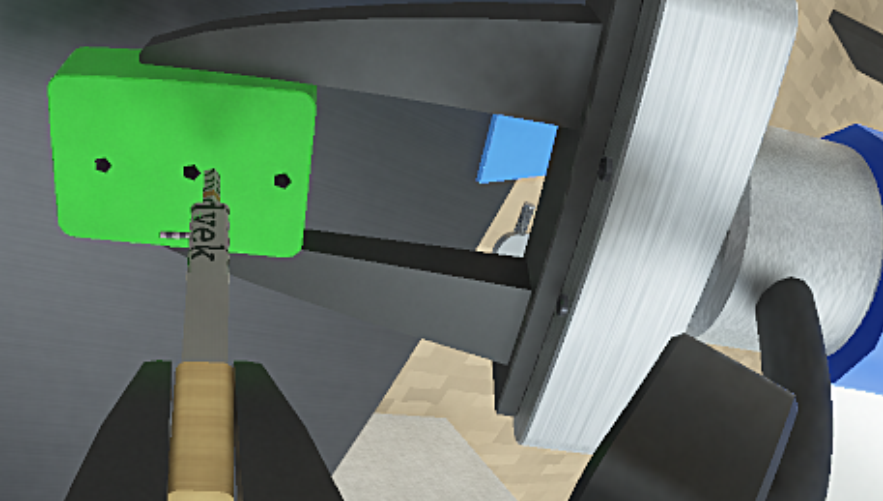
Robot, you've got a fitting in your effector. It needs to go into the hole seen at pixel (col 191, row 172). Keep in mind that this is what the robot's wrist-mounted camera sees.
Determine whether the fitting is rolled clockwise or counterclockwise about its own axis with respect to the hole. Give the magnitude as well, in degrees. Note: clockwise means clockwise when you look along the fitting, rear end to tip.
Unclear from this view: somewhere between 5° clockwise and 28° counterclockwise. I'd look again from closer, or from another side.

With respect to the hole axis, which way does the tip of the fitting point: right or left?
left

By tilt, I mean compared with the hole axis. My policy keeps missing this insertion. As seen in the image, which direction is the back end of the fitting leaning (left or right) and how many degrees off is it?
Right, 7 degrees
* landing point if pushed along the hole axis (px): (218, 150)

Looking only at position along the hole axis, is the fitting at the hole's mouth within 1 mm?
no

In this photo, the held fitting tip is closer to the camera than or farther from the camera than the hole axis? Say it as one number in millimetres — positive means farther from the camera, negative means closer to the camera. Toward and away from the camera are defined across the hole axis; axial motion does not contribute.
-7.0

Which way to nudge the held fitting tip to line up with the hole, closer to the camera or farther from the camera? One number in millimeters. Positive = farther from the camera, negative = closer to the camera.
+7.0
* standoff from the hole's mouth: 10.7 mm
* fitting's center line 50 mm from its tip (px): (205, 341)

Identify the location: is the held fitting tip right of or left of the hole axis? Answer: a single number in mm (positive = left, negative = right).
-4.1

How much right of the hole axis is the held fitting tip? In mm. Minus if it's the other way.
+4.1
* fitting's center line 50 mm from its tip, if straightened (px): (166, 336)
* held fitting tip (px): (211, 175)
